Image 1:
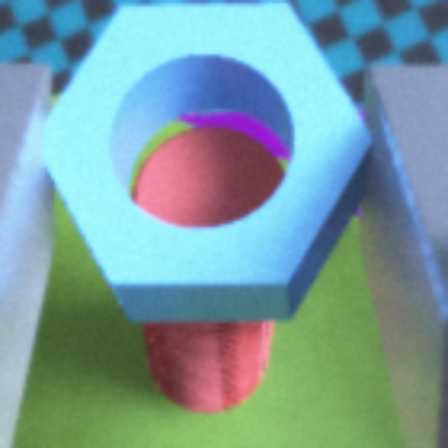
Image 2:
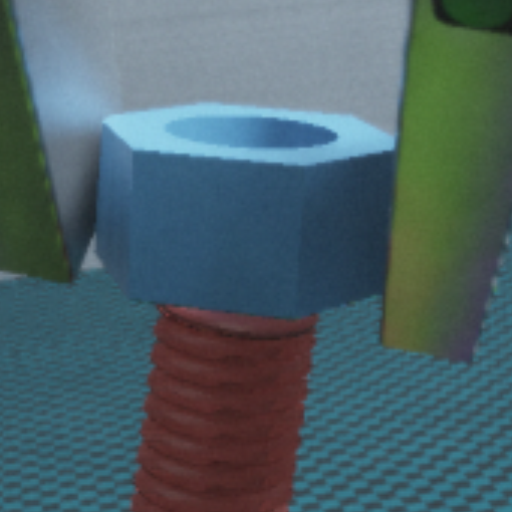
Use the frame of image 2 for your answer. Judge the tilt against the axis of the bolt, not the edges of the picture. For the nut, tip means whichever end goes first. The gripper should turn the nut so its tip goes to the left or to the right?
So the tip goes to the left.
